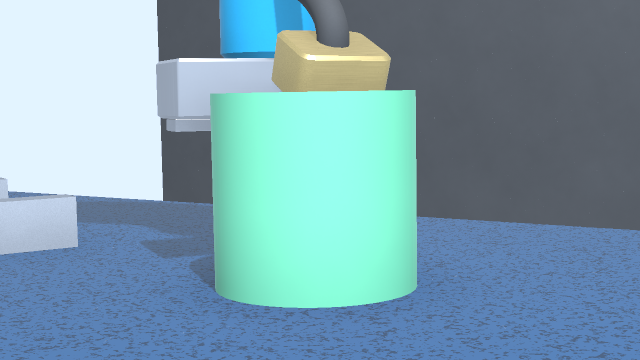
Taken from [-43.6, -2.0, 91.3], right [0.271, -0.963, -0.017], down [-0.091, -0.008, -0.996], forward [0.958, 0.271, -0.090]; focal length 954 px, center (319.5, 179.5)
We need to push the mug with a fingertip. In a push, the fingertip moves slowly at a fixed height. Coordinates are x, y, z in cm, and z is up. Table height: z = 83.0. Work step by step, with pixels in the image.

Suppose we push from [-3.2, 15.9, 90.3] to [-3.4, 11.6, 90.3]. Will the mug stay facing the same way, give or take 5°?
Center of mass: [320, 204]
Path: [183, 119] to [271, 119]
The line of the push goes through the center of mass.
That leaves almost no lever to turn it.
Answer: Yes
